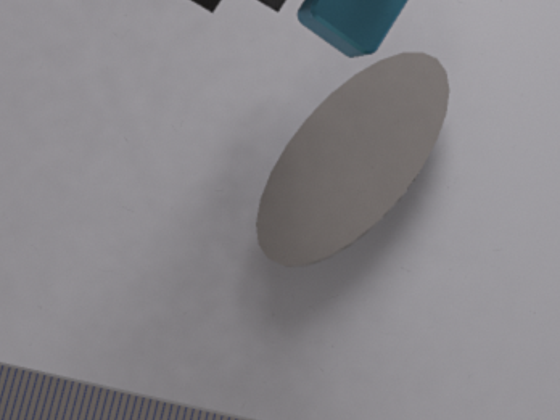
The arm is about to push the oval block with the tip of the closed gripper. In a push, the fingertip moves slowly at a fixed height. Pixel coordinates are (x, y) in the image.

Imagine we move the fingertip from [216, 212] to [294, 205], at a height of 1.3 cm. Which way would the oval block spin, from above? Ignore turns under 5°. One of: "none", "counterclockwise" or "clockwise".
counterclockwise
